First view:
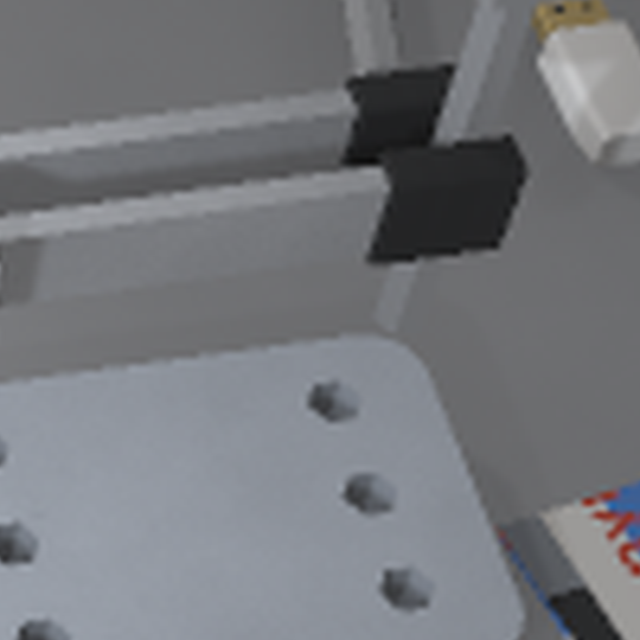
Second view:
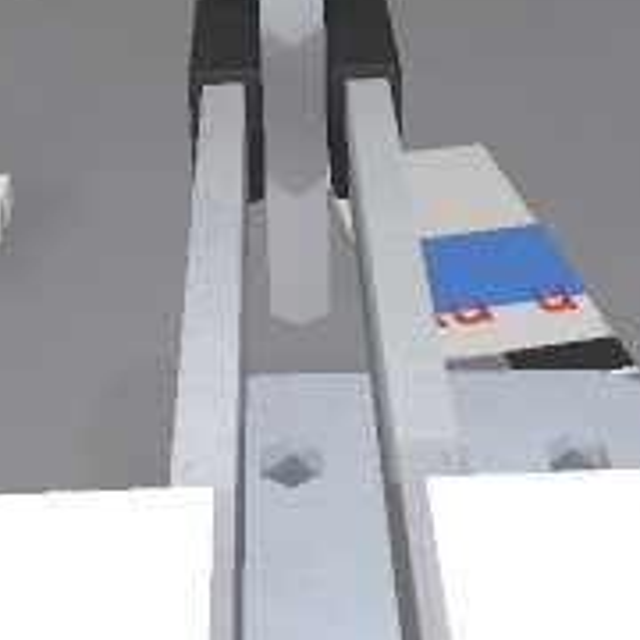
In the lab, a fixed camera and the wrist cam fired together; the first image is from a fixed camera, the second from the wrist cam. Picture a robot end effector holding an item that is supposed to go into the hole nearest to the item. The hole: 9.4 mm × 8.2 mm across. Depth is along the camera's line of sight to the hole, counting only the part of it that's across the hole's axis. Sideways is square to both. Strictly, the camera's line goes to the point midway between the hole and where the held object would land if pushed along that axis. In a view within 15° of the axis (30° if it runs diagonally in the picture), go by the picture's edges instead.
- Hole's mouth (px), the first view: (334, 401)
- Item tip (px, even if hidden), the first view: (399, 317)
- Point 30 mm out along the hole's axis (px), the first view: (380, 277)
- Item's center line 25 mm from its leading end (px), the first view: (438, 204)
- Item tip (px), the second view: (300, 306)
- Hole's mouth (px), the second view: (290, 461)
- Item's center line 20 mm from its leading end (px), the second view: (296, 175)
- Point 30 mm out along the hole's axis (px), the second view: (291, 272)
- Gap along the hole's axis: 21.0 mm
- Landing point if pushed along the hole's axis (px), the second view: (299, 434)
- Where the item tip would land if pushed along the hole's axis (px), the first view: (366, 403)

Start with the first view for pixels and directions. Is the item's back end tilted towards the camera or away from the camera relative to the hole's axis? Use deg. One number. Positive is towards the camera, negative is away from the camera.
-1

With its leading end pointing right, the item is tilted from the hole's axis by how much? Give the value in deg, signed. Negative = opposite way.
+1

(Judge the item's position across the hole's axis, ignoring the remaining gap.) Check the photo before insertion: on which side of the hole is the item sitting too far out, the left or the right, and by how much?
The right, 4.9 mm

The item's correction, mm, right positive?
-4.9 mm
